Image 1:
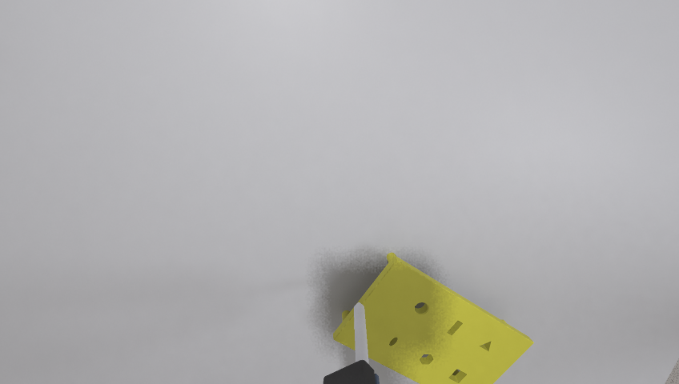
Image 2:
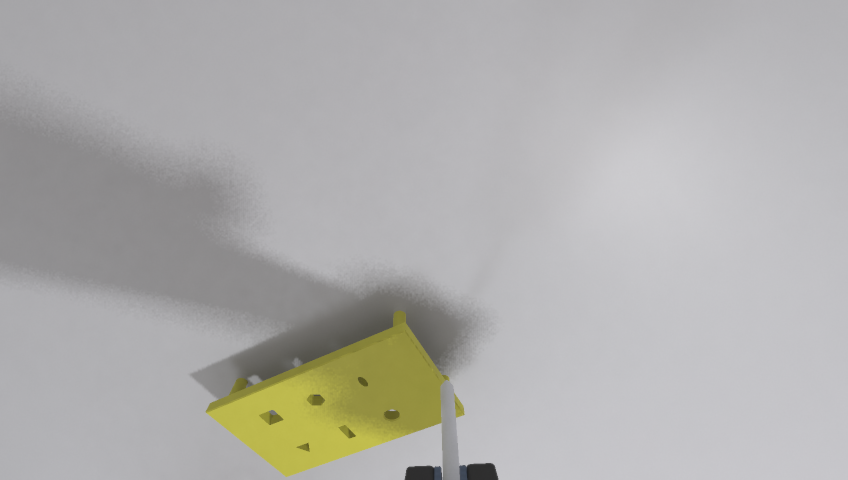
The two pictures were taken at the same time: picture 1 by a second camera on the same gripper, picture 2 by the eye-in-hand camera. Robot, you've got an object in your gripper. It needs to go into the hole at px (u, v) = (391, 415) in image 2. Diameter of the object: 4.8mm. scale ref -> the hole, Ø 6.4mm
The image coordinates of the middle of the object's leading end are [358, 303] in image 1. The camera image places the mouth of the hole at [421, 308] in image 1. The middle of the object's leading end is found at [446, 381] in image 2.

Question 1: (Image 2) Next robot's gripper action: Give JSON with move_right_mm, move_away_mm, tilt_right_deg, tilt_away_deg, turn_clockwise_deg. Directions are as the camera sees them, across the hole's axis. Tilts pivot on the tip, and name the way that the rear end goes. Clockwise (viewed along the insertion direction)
{"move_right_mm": -21.5, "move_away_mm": 23.2, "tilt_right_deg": 3, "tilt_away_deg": 6, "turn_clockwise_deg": 0}
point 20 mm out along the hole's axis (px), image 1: [436, 340]
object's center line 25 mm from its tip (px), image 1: [361, 351]
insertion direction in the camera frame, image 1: [-0.04, -0.28, 0.96]
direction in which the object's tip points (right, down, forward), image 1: [0.02, -0.38, 0.92]
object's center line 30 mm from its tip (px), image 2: [450, 456]
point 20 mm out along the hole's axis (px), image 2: [389, 465]
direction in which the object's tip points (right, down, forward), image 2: [0.02, -0.38, 0.92]
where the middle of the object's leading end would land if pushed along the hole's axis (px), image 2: [445, 373]
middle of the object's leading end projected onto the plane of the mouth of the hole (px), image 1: [357, 298]
